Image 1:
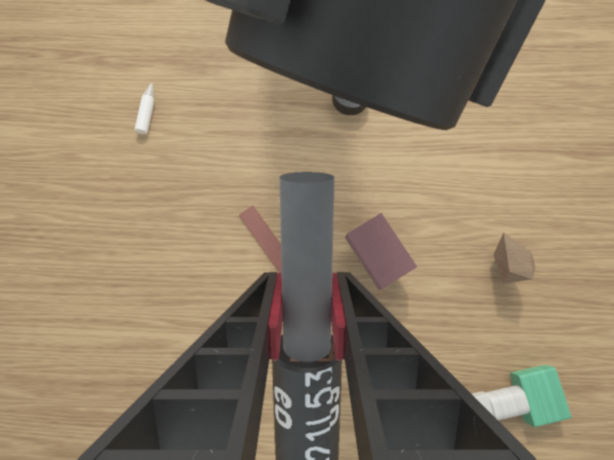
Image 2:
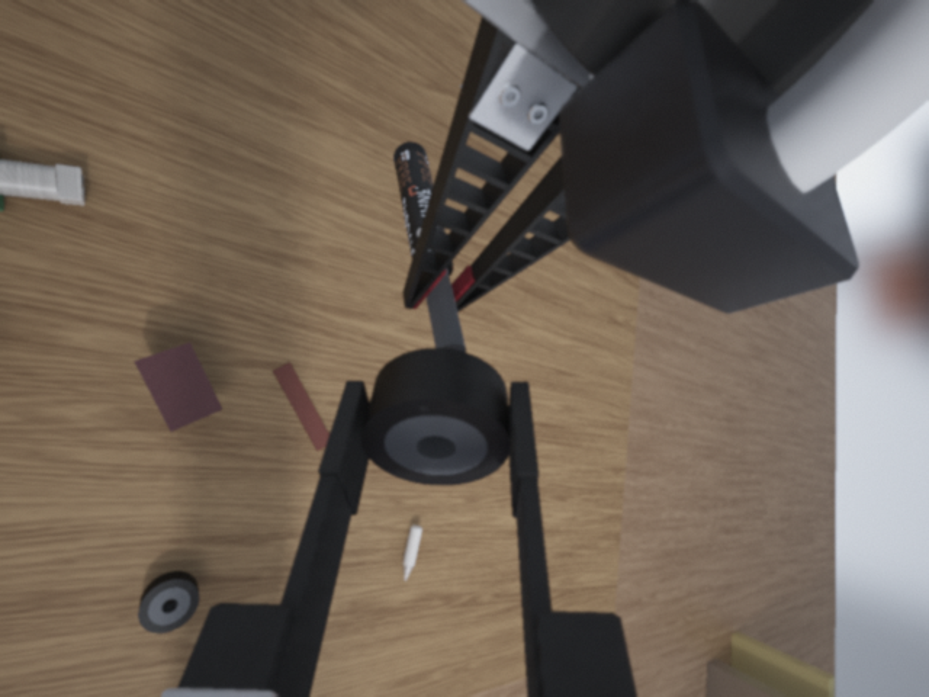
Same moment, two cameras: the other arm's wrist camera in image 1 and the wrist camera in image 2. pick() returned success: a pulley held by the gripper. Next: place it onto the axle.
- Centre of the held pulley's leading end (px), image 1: (340, 88)
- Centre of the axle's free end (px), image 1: (307, 176)
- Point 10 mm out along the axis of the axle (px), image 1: (307, 117)
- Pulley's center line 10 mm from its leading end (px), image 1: (362, 24)
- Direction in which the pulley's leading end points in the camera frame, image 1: [-0.32, 0.86, 0.40]
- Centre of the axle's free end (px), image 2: (451, 352)
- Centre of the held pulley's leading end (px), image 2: (440, 394)
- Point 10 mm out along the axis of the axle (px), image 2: (457, 379)
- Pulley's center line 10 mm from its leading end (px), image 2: (438, 421)
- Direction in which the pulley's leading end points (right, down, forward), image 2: [0.03, -0.68, 0.73]
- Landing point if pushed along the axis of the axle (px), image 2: (433, 353)
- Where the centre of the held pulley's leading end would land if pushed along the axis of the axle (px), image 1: (337, 174)
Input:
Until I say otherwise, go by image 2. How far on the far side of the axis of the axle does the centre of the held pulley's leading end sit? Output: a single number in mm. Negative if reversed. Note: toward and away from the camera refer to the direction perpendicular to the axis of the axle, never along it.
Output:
-1.7
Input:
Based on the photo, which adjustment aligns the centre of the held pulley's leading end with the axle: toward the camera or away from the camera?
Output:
Away
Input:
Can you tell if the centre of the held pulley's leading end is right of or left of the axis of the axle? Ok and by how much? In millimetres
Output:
5.7 mm left
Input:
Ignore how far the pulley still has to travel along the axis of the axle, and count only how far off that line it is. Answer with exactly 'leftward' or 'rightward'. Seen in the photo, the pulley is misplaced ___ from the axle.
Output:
leftward
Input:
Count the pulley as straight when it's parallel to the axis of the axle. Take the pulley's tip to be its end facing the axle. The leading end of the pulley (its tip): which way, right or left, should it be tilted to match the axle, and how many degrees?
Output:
Left, 11°
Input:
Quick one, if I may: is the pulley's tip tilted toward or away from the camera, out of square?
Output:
Away
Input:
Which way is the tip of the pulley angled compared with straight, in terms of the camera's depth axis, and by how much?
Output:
Away from the camera, 16°
